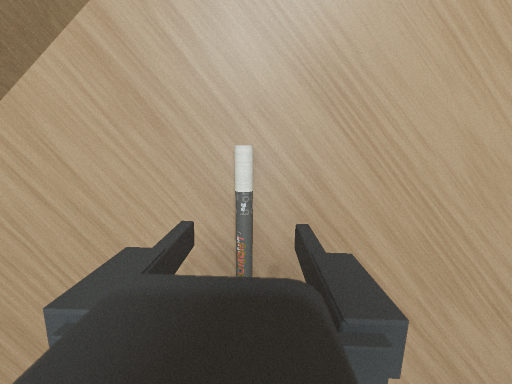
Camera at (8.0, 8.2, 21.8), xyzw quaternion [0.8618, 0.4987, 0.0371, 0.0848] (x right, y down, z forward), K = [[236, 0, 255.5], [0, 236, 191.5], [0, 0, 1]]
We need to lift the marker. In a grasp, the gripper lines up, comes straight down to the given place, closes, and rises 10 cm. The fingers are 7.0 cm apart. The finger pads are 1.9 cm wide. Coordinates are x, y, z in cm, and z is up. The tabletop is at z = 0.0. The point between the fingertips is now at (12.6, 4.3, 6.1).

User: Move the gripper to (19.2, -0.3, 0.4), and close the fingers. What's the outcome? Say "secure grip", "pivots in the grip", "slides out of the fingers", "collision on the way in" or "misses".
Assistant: secure grip

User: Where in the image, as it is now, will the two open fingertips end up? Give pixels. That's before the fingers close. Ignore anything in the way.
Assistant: (208, 289) and (277, 291)

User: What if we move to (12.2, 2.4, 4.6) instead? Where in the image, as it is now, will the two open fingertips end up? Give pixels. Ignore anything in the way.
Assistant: (177, 233) and (268, 235)

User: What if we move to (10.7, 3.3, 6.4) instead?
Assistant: (168, 218) and (270, 221)

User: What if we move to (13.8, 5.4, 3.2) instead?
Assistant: (223, 226) and (309, 228)

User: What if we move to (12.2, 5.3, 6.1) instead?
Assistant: (204, 221) and (305, 224)
